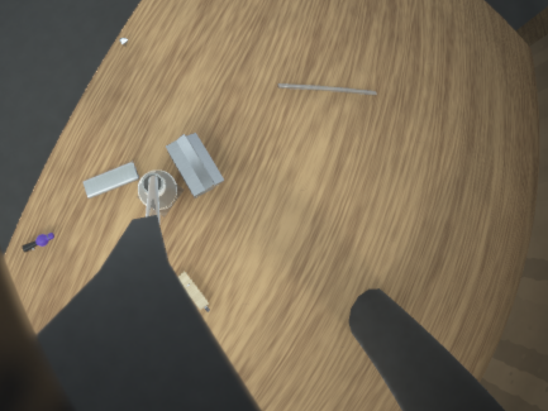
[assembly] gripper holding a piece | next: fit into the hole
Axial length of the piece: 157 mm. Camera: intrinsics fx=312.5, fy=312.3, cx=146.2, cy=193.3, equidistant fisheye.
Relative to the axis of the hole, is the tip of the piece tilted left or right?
Left

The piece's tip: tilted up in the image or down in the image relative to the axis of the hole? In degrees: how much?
17 degrees up

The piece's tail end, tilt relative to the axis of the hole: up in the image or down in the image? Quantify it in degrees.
17 degrees down

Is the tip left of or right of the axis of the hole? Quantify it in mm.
1.3 mm right

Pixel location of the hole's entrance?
(152,183)

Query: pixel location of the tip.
(153,180)

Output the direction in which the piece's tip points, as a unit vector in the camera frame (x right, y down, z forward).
[0.02, -0.24, 0.97]

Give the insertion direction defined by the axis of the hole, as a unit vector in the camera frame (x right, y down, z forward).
[0.09, 0.06, 0.99]

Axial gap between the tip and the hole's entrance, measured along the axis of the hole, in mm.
Unclear from nearly end-on: about 0 to 25 mm. A look from the side would help.

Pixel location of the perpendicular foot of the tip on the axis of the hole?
(151,182)

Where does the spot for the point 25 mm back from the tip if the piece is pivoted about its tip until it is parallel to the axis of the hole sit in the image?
(150,176)

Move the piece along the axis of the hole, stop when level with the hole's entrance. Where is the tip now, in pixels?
(154,181)
